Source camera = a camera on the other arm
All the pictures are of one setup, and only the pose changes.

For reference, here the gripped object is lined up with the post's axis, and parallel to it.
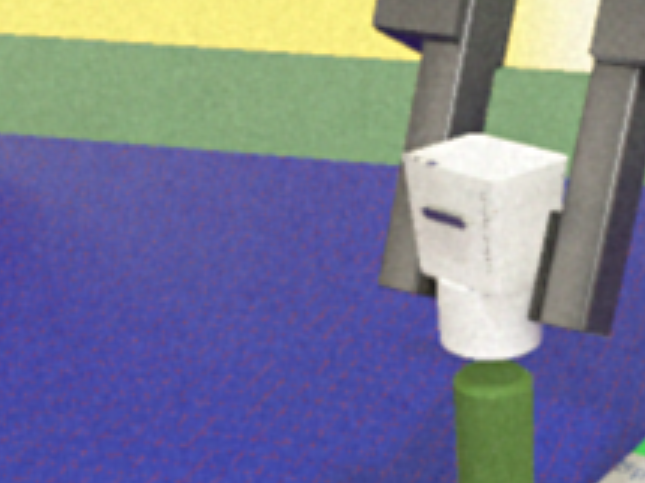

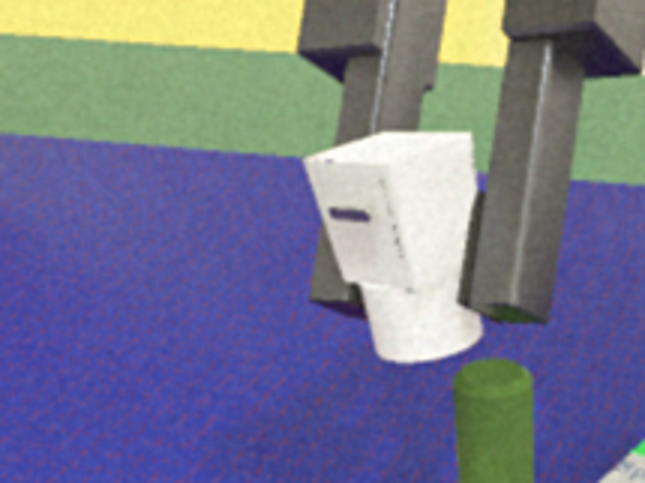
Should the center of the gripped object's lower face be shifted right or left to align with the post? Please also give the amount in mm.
right, 13.4 mm
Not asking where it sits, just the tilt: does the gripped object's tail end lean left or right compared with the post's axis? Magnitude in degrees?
left, 8 degrees
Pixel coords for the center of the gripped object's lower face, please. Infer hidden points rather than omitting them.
(429, 341)

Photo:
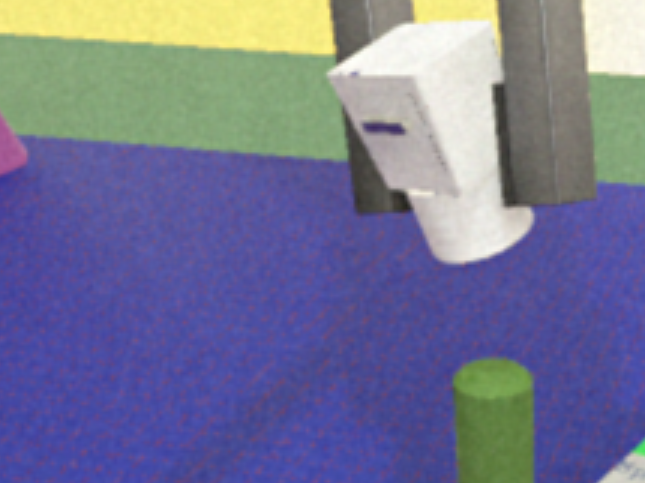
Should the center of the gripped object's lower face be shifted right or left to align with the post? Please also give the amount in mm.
right, 1.1 mm
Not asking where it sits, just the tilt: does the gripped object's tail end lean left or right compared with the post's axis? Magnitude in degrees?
left, 18 degrees
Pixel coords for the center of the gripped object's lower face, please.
(482, 234)

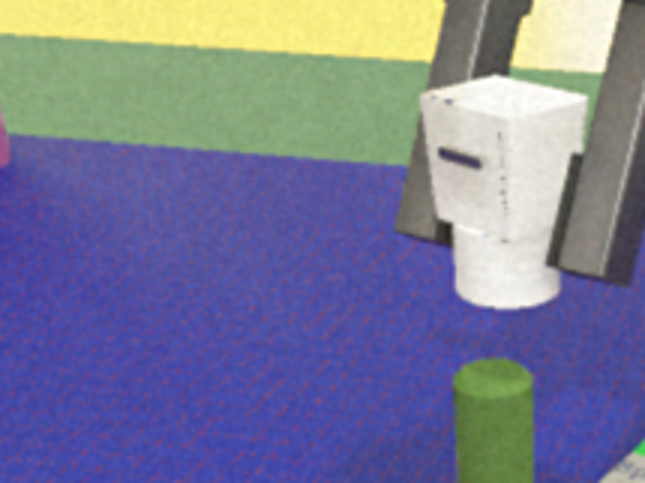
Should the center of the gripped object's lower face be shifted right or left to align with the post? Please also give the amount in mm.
left, 4.1 mm
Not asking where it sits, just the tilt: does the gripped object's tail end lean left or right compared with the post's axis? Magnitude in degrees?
0 degrees
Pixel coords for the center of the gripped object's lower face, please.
(508, 287)

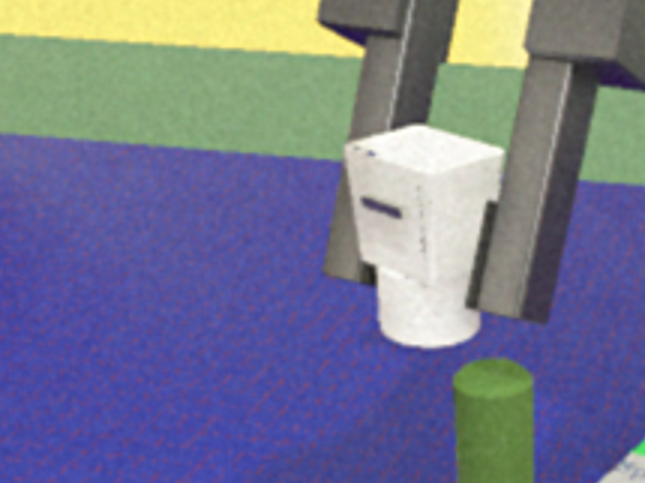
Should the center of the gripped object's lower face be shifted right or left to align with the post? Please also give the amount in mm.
right, 13.6 mm
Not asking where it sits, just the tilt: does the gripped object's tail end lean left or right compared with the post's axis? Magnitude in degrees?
right, 1 degree
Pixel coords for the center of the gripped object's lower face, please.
(430, 325)
